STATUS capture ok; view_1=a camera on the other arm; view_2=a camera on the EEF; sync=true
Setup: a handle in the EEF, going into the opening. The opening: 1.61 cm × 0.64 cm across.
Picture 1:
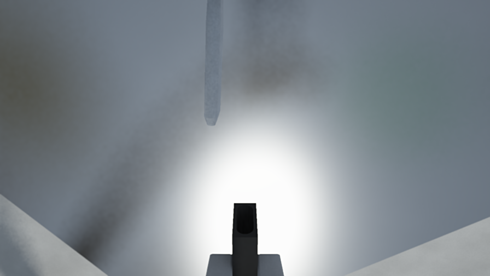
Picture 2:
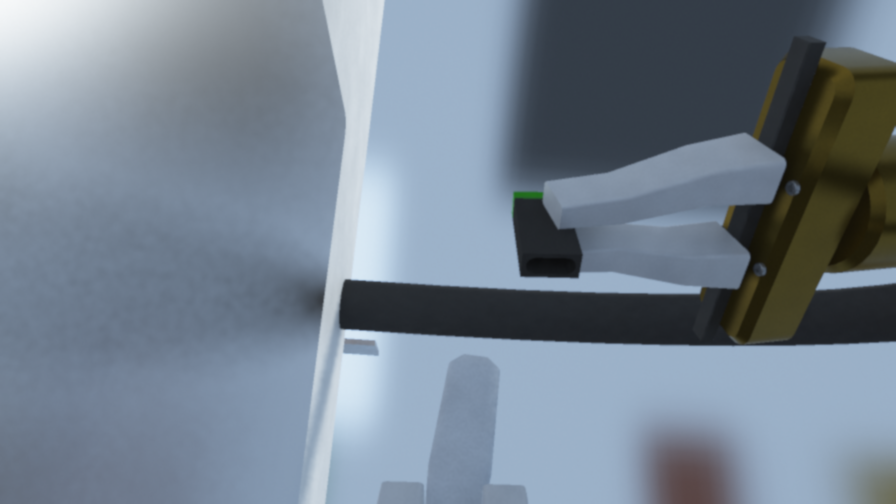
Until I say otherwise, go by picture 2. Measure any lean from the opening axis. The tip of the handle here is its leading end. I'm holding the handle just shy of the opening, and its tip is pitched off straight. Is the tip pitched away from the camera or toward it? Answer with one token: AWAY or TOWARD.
AWAY
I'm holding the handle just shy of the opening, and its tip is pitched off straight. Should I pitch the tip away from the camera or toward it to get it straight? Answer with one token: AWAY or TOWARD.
TOWARD
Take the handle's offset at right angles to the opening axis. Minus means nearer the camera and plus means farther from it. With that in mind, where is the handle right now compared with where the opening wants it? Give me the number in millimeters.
+9.3 mm
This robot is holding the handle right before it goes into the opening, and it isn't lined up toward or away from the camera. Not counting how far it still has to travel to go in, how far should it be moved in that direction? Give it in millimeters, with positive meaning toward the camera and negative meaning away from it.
+9.3 mm
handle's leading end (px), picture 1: (212,122)
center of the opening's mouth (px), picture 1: (244,218)
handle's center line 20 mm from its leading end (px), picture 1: (213,72)
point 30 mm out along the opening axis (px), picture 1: (244,148)
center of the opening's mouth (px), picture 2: (551,266)
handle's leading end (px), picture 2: (475,359)
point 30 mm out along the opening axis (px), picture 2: (564,329)
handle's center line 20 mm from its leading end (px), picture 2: (468,410)
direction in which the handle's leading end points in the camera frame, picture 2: [0.14, -0.51, 0.85]
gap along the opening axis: 29.0 mm
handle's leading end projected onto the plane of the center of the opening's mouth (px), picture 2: (474,296)
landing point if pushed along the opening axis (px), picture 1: (215,182)
